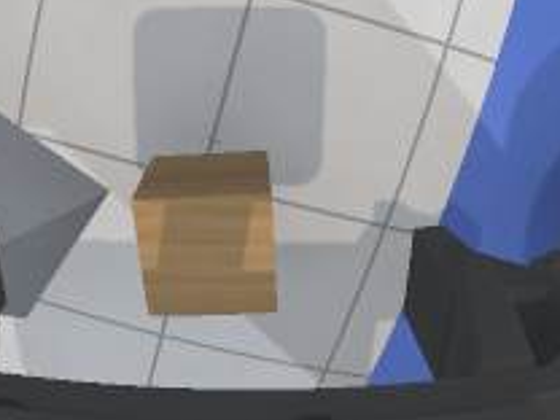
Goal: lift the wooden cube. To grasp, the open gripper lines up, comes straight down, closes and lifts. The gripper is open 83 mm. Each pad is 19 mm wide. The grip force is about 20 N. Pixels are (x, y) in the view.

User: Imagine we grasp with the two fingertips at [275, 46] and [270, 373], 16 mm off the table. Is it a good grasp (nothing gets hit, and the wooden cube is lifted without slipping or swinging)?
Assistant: Yes.
